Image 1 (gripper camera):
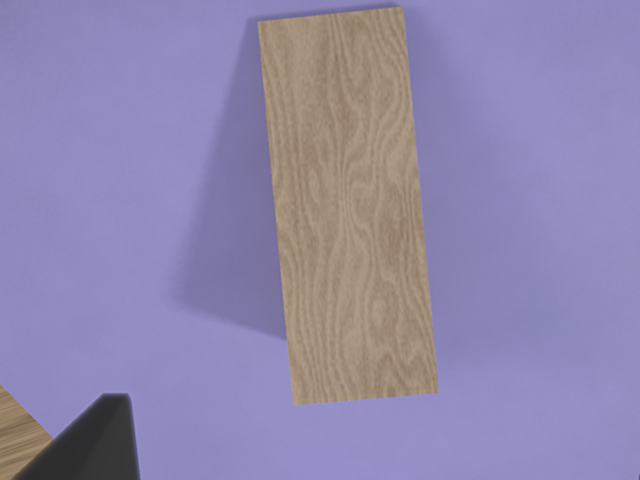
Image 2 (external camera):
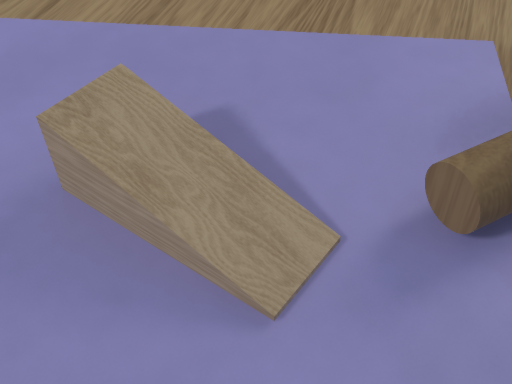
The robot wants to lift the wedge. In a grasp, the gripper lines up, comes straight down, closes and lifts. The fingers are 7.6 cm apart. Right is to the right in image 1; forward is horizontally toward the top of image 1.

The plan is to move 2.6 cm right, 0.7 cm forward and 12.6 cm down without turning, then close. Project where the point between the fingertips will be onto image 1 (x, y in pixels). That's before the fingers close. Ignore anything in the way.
(427, 191)

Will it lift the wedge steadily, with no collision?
No
